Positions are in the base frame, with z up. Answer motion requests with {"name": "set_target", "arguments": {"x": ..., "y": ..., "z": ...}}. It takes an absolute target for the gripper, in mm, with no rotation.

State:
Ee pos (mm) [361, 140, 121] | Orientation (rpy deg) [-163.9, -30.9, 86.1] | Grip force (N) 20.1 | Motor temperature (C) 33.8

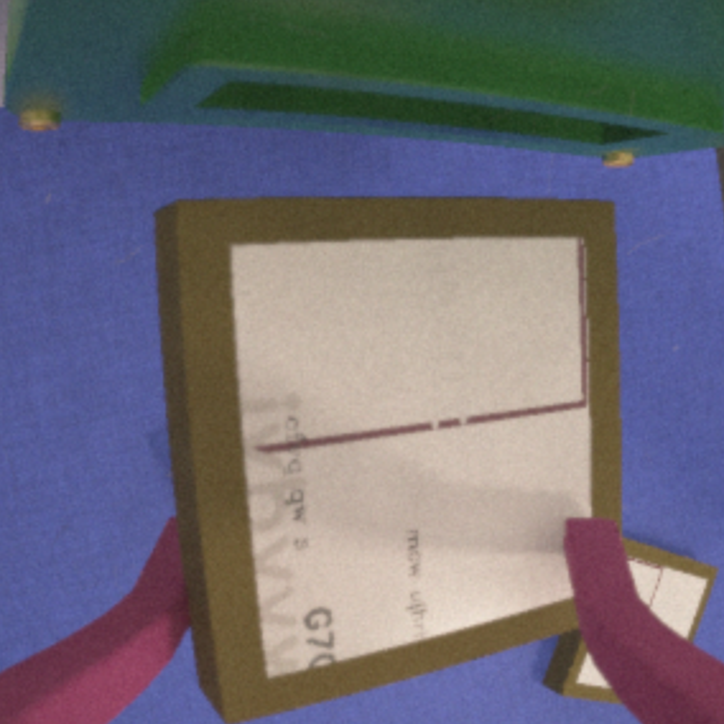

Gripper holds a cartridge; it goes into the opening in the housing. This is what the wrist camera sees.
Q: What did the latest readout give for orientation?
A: [-163.9, -30.9, 86.1]

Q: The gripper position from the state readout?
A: [361, 140, 121]

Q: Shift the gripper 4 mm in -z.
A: {"name": "set_target", "arguments": {"x": 361, "y": 140, "z": 117}}
